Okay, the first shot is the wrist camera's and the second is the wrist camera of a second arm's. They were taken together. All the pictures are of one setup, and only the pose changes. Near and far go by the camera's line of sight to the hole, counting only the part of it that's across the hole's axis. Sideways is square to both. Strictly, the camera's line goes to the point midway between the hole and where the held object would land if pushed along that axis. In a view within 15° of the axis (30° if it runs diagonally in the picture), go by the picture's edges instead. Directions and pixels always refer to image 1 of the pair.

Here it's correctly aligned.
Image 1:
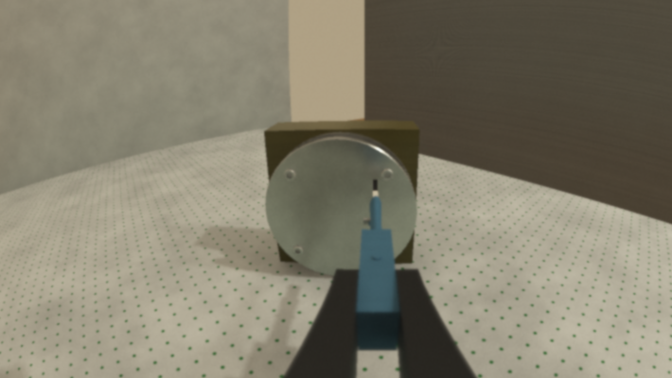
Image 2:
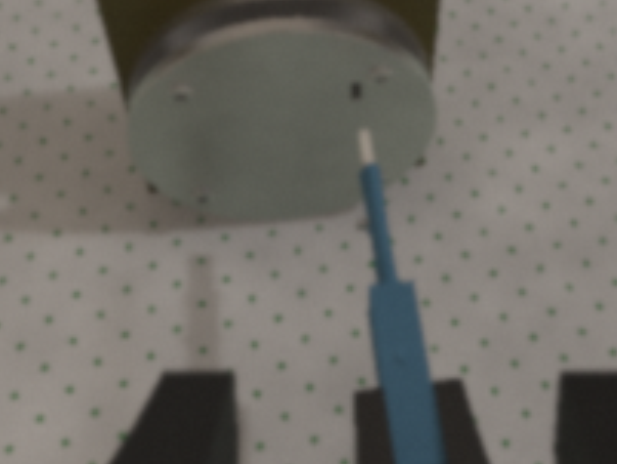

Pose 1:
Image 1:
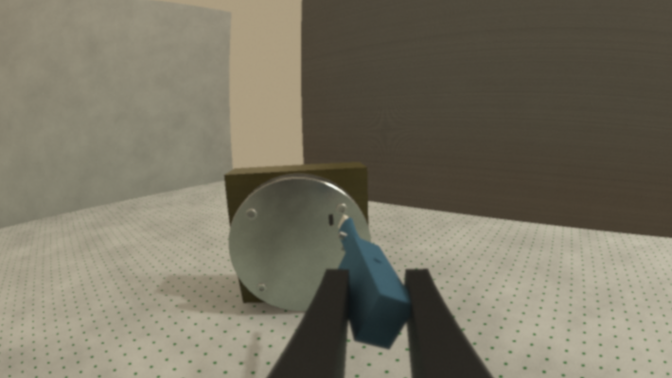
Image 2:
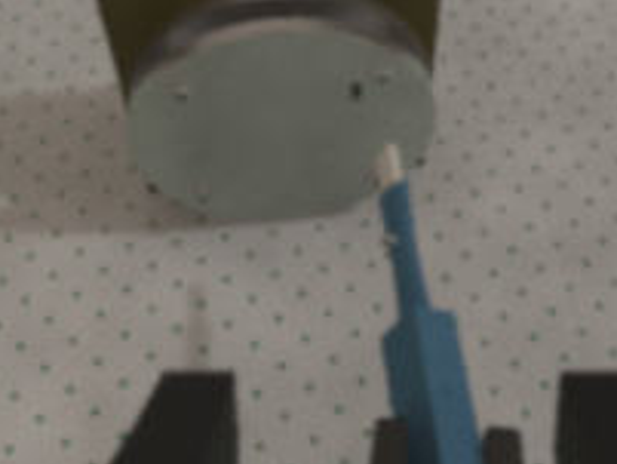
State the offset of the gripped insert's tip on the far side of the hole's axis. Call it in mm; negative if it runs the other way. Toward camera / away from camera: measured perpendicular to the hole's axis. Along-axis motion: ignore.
-5.7
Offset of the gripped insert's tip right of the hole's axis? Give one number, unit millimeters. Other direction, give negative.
5.6
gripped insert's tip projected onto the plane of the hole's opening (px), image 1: (337, 207)
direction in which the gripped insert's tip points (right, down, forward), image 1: [-0.20, -0.17, 0.96]

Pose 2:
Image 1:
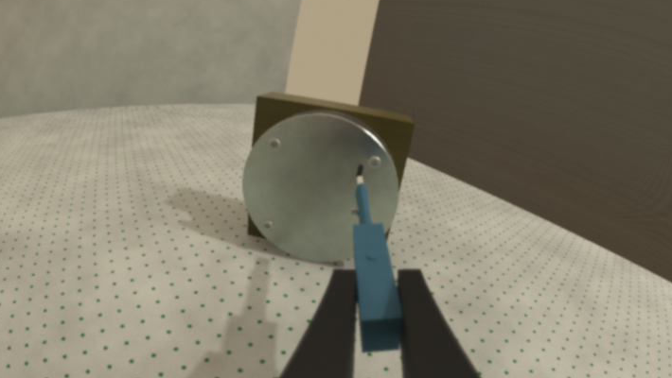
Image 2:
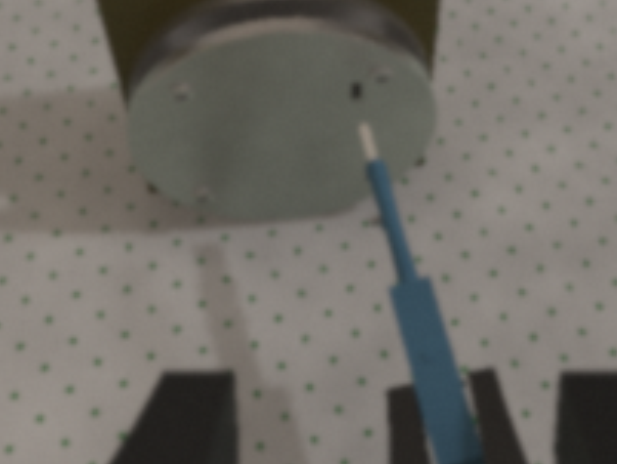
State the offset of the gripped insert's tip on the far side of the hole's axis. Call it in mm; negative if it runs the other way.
1.3
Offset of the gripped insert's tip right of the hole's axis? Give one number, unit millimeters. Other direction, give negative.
0.6
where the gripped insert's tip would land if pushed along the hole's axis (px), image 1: (360, 173)
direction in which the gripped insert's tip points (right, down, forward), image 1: [-0.10, -0.44, 0.89]

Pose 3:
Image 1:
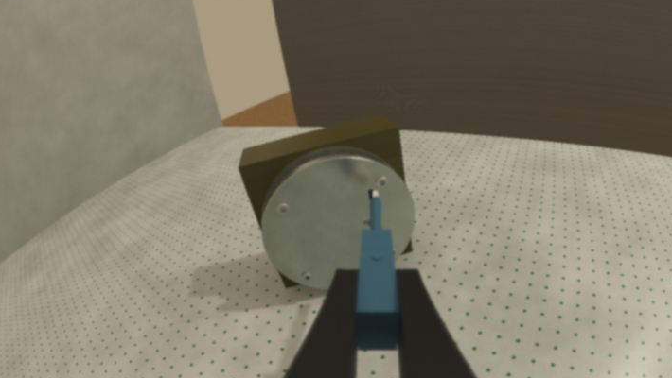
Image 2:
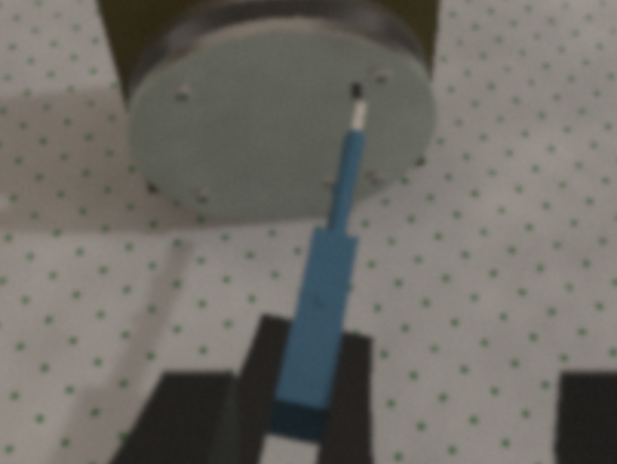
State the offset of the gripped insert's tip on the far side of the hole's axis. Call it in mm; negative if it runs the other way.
-4.5
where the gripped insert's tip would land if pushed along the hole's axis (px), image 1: (369, 187)
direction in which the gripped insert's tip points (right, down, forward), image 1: [0.00, -0.34, 0.94]
